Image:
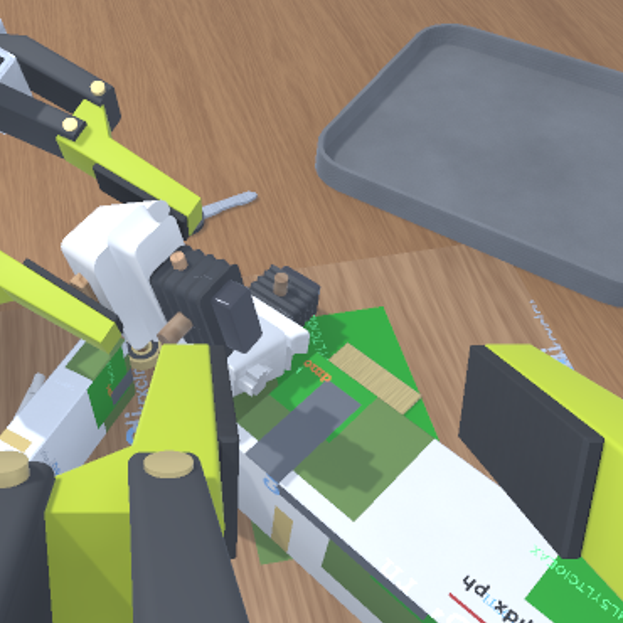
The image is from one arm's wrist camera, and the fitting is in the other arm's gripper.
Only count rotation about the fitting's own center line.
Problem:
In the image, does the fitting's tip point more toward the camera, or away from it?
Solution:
toward
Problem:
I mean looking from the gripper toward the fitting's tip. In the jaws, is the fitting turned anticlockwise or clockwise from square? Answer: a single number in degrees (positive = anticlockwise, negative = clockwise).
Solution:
14
